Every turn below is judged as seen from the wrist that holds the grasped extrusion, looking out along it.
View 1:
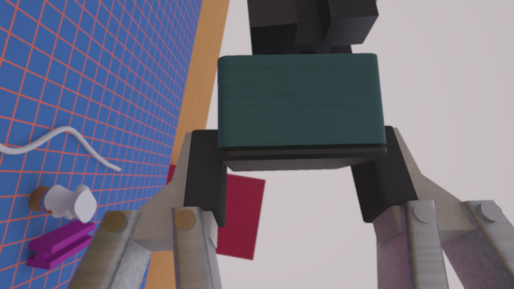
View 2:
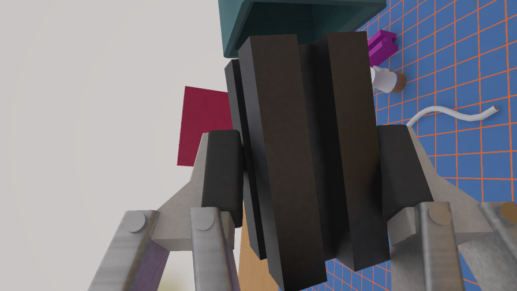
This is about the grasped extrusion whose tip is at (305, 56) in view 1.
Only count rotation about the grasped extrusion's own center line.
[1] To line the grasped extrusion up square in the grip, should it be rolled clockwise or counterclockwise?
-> counterclockwise
